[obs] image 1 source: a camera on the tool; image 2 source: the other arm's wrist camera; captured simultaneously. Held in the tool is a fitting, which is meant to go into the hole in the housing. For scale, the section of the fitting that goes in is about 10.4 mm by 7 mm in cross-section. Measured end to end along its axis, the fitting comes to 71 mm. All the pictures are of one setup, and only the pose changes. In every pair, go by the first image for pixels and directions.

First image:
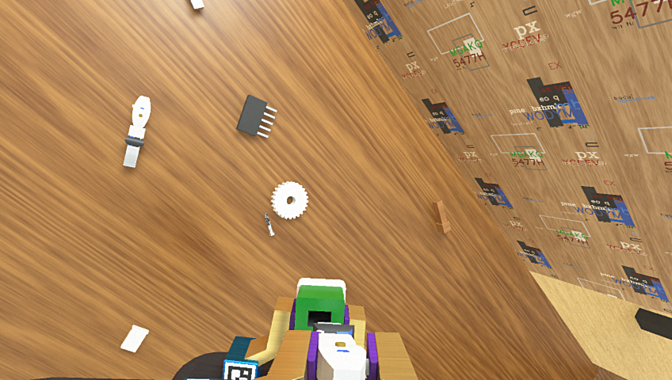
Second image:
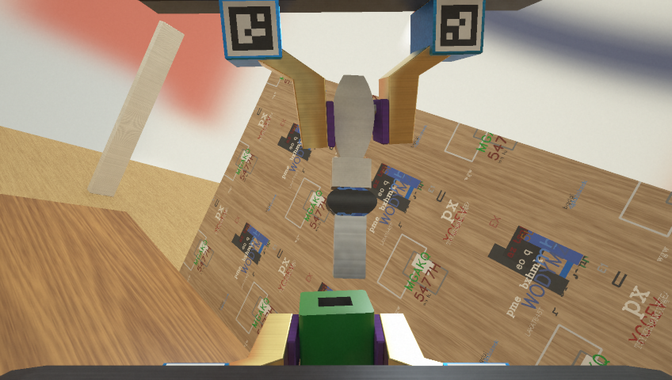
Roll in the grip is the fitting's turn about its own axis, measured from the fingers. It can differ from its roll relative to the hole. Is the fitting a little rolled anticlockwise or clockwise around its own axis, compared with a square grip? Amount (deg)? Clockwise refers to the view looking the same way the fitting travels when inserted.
Clockwise, 3°
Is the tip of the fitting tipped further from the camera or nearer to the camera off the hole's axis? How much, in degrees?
Further, 13°
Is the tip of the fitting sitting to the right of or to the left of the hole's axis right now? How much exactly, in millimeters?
Right, 4.5 mm

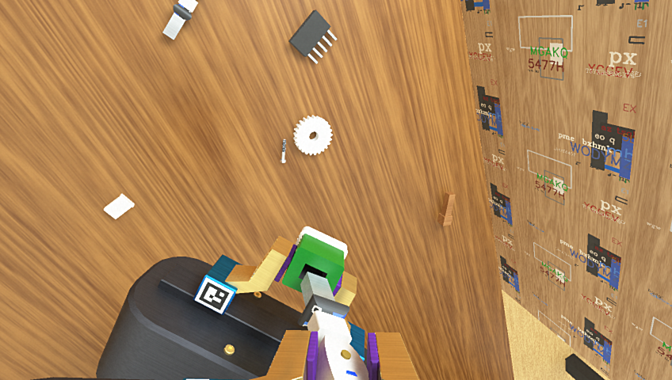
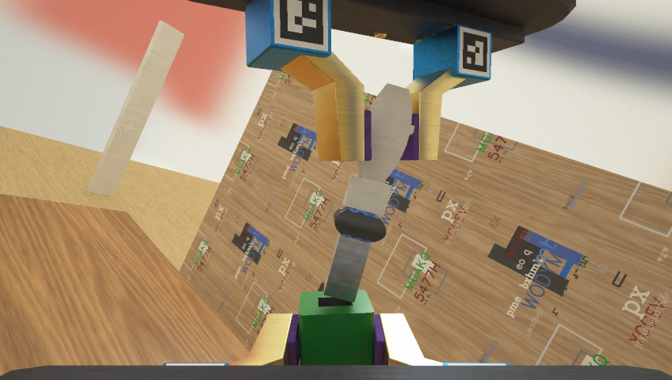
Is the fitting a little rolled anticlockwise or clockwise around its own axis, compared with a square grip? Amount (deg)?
Clockwise, 28°
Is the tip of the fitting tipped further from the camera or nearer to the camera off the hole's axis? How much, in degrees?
Nearer, 4°
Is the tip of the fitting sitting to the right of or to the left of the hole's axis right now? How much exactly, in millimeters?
Right, 0.8 mm

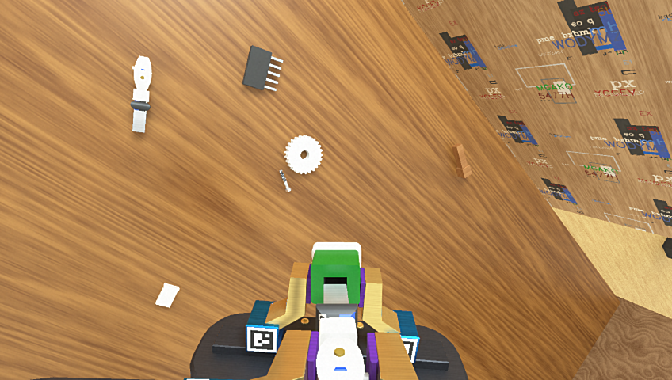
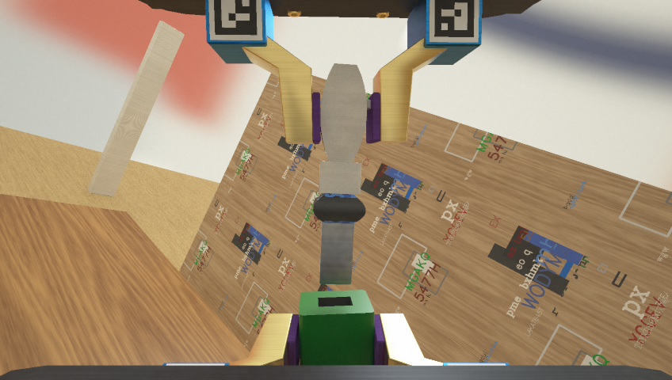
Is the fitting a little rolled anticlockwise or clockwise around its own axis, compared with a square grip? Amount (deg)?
0°
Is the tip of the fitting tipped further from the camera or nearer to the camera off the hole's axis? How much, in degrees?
0°

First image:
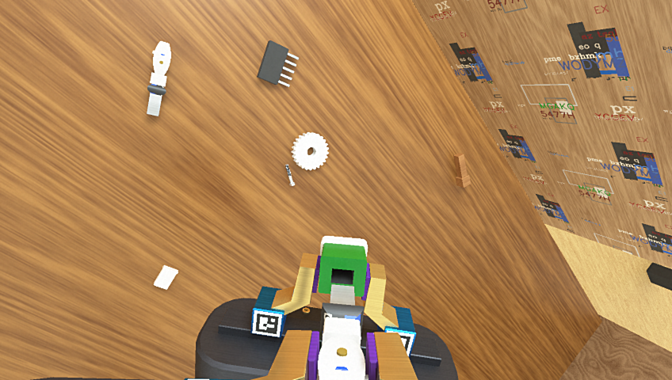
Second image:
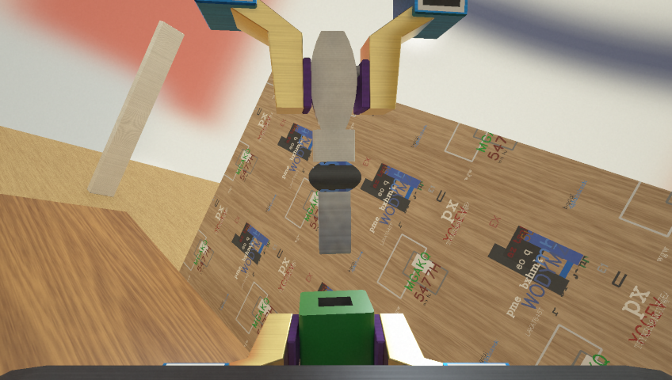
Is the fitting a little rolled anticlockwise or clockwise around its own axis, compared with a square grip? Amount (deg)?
Clockwise, 4°
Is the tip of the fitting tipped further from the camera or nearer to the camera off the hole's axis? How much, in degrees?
0°
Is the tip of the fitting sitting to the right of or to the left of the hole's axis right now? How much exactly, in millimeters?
0.0 mm

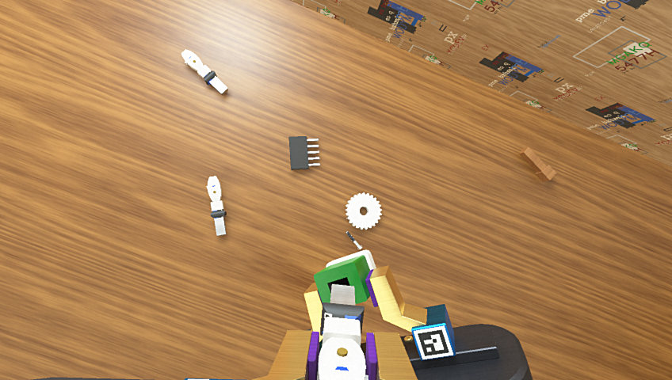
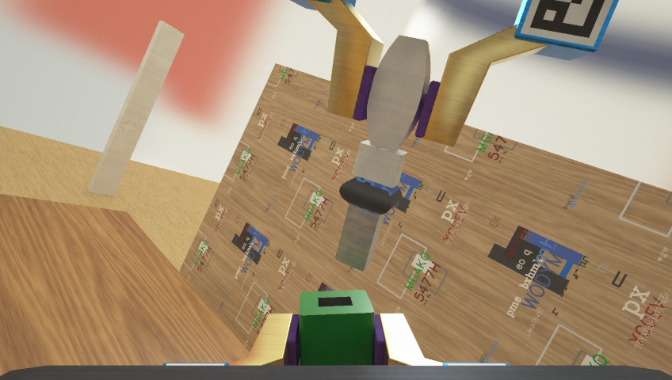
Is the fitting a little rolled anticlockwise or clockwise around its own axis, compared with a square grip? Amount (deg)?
Clockwise, 5°
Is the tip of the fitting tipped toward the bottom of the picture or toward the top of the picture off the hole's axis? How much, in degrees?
Up, 10°
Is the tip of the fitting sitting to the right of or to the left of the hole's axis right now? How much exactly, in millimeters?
Right, 5.8 mm

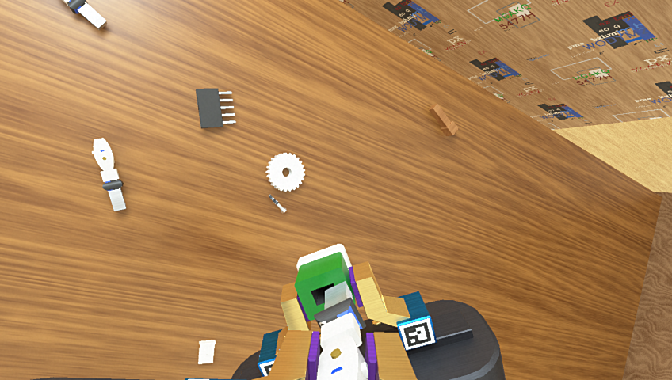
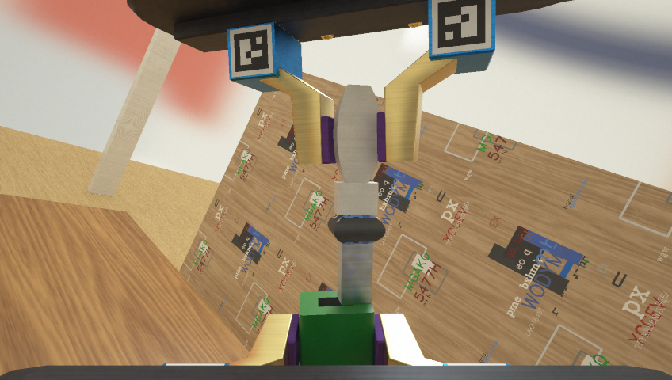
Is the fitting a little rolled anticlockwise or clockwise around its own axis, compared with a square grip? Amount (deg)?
Anticlockwise, 27°
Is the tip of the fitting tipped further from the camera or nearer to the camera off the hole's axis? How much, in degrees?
0°
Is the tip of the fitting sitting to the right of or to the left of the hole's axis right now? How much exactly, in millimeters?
Right, 6.2 mm
